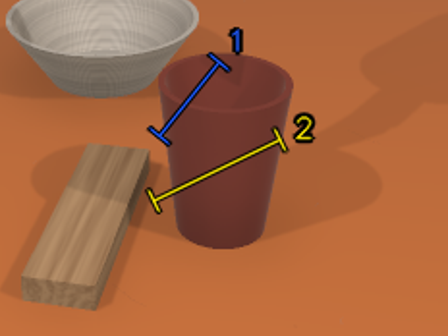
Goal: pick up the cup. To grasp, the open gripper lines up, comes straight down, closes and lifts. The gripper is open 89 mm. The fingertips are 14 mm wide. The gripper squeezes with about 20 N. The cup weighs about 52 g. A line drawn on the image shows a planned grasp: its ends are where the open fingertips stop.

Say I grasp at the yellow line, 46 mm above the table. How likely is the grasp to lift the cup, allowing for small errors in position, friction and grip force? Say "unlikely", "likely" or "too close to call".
unlikely
